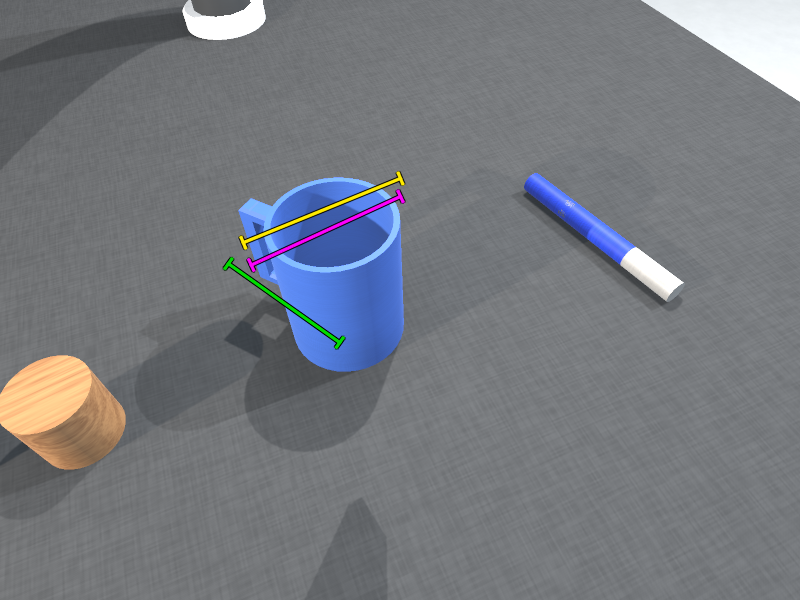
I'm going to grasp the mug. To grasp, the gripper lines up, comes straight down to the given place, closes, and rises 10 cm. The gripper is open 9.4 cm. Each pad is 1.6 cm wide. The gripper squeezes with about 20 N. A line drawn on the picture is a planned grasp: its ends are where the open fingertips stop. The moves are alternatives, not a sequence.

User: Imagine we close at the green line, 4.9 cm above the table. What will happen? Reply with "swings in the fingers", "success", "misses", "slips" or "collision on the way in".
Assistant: slips

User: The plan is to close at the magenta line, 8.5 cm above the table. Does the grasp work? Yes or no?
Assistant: Yes
